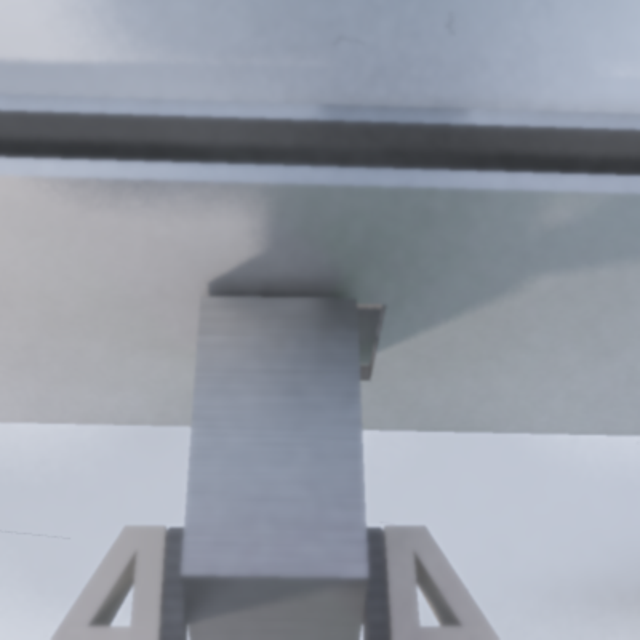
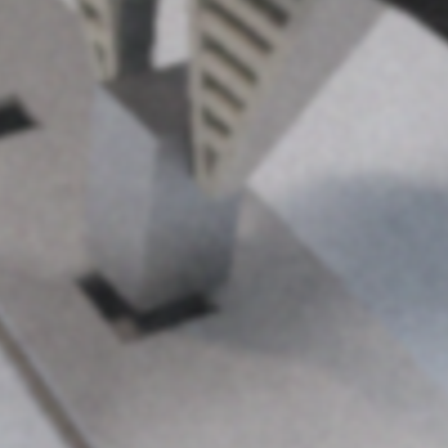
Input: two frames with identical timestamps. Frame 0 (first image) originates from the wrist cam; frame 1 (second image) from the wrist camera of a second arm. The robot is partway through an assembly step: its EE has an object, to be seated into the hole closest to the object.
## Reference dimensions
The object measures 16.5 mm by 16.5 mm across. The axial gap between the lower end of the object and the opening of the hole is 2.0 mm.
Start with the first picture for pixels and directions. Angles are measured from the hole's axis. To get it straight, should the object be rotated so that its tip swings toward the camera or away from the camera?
Toward the camera
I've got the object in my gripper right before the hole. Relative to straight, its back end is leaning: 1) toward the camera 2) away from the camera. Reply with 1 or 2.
1
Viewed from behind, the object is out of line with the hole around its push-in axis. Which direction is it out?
Counterclockwise
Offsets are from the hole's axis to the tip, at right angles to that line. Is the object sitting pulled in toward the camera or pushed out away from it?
Pulled in toward the camera, 3.5 mm.
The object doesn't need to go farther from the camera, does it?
Yes, it does.
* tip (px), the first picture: (278, 342)
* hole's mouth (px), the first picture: (304, 342)
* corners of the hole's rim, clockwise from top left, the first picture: (231, 300), (386, 304), (370, 381), (228, 378)
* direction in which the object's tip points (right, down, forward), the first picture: [0.01, -0.74, 0.68]
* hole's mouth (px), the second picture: (145, 294)
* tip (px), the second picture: (155, 266)
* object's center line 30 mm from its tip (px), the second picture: (173, 101)
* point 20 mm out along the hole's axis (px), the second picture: (150, 191)
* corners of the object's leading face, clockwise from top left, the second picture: (82, 251), (171, 224), (228, 282), (137, 312)
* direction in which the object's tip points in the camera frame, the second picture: [-0.03, 0.75, 0.66]
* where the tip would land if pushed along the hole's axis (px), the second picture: (154, 276)
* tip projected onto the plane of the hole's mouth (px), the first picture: (278, 327)
